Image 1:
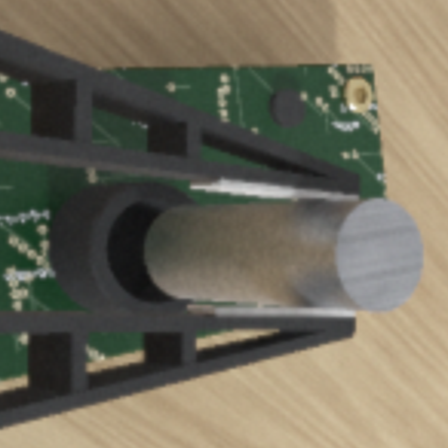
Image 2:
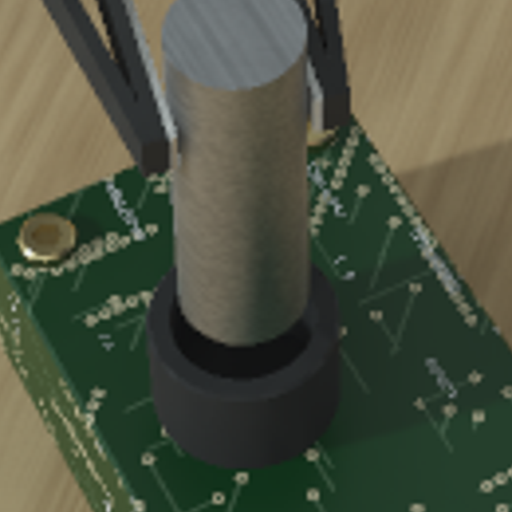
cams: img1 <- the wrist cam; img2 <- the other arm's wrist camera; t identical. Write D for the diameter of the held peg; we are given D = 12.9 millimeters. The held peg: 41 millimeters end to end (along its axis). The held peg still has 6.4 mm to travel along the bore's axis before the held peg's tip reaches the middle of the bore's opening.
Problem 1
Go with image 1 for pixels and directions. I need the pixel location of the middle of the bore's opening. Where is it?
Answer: (156, 251)
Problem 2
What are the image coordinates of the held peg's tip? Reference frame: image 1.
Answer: (187, 252)
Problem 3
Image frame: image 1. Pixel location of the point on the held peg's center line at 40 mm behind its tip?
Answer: (375, 255)
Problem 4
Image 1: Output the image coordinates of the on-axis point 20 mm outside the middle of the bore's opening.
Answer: (234, 253)
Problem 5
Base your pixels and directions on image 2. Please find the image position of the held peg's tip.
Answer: (243, 289)
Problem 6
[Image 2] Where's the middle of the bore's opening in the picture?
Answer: (243, 316)
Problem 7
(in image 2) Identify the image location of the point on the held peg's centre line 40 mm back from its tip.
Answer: (234, 38)
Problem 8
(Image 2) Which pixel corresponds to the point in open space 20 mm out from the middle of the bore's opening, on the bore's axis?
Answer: (236, 199)
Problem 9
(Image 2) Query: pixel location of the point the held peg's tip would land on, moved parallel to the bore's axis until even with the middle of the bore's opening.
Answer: (245, 325)
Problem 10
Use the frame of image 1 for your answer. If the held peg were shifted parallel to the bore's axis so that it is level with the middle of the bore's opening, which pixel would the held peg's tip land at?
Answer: (164, 251)
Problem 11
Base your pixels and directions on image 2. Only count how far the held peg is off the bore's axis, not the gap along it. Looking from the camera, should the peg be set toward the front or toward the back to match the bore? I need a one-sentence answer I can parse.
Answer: It should be set toward the back.
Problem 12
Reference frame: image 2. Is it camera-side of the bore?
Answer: Yes.
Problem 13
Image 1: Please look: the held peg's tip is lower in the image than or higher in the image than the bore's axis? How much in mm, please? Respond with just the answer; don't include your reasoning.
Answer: Lower, 0.1 mm
